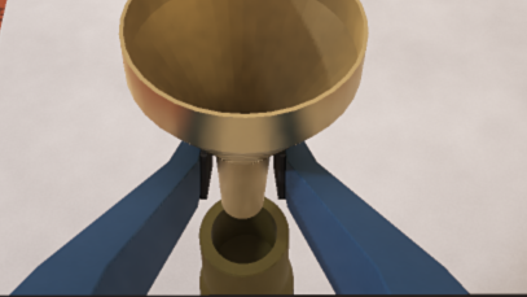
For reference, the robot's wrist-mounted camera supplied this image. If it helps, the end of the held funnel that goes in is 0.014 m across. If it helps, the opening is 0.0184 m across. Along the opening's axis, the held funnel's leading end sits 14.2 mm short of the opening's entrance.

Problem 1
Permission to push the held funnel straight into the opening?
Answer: Yes. It's lined up and straight, so push it straight in.
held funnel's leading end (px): (242, 199)
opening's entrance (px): (244, 231)
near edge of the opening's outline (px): (245, 263)
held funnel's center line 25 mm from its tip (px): (243, 141)
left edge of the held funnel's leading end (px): (221, 200)
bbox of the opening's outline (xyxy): [211, 202, 277, 263]
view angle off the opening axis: 30 degrees
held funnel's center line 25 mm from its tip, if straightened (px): (239, 140)
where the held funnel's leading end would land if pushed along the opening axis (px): (244, 228)
